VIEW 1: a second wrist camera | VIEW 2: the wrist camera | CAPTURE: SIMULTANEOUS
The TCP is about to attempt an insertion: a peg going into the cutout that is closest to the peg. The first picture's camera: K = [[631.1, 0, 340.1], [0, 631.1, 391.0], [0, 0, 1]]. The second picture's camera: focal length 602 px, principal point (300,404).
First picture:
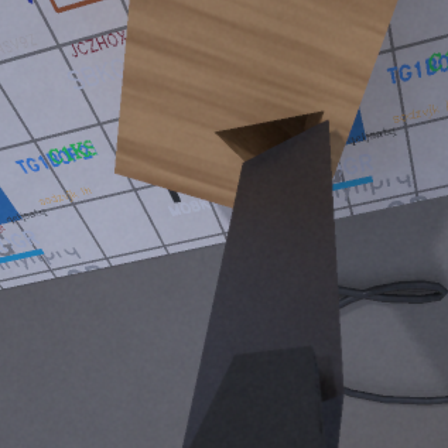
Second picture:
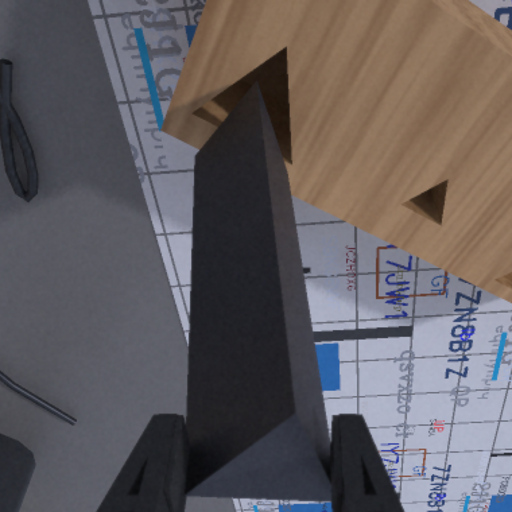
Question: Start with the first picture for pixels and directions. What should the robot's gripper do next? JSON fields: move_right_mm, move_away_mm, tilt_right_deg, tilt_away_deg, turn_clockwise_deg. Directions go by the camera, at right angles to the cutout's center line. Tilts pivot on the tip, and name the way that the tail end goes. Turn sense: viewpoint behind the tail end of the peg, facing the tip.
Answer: {"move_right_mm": -7.1, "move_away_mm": -1.0, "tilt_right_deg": -1, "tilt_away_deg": 6, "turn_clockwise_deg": 15}
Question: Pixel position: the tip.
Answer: (298,166)
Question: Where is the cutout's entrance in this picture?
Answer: (277,152)
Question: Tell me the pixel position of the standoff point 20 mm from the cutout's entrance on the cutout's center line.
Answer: (272,184)
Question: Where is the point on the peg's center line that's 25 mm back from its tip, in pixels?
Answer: (296,200)
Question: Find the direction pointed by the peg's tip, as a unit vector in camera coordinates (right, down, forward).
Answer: [-0.03, -0.66, 0.75]
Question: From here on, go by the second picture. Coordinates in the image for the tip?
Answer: (246,138)
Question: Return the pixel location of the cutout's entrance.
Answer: (256,111)
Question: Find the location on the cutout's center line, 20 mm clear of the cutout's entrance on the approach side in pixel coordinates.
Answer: (253,139)
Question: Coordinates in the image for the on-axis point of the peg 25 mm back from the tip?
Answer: (250,180)
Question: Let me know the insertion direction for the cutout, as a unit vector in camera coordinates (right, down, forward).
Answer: [0.00, -0.74, 0.68]
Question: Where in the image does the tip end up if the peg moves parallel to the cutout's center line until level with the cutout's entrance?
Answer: (247,131)
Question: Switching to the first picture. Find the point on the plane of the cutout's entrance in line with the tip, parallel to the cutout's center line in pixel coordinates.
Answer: (298,159)
